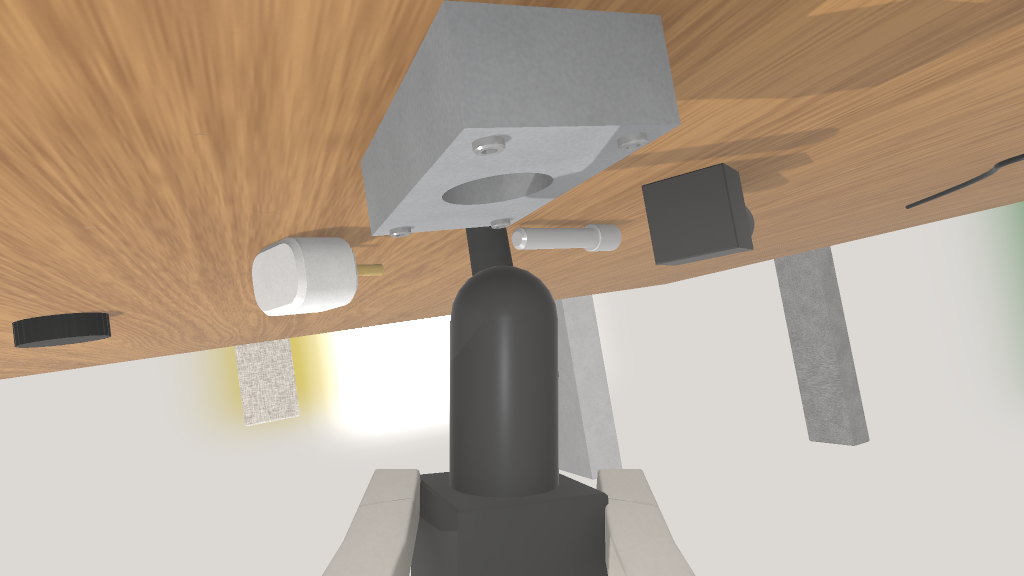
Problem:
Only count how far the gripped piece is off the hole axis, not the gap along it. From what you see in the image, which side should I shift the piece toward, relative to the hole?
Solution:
The right

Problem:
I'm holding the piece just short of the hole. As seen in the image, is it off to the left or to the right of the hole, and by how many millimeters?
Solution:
To the left, 1.2 mm

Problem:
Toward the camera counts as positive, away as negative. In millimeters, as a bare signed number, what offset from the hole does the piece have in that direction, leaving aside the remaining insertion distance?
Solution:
-6.1

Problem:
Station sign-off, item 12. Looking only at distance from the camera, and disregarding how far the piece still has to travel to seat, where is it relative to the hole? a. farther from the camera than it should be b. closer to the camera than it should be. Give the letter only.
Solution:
a

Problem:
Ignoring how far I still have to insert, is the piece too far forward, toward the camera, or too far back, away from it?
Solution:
It's too far back.

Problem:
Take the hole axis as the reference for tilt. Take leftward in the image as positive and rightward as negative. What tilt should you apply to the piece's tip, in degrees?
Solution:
9°
